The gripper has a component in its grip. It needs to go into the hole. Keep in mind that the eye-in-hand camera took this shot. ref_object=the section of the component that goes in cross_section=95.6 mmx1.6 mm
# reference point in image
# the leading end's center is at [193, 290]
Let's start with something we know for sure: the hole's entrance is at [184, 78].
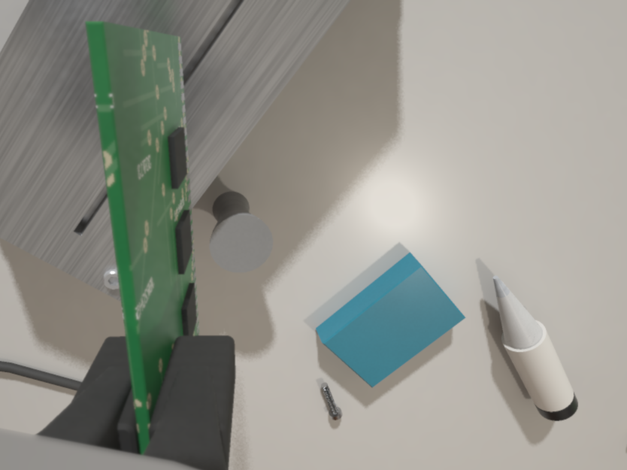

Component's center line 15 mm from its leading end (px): [183, 324]

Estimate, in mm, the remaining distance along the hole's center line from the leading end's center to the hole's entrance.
Unclear when looking along the axis: probably 27 to 41 mm. A look from the side would help.
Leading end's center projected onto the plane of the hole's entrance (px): [186, 221]
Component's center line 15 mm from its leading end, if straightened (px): [197, 331]

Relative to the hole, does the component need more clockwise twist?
Yes.

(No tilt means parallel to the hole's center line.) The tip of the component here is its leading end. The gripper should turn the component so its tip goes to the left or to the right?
So the tip goes to the left.

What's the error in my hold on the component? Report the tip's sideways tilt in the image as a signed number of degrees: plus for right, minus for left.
9°

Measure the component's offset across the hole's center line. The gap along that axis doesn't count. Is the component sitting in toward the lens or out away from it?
out

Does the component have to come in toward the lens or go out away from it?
in

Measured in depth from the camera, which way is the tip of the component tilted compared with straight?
Away from the camera

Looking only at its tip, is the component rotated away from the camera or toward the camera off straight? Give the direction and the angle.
Away from the camera, 8°
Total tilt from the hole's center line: 11 degrees
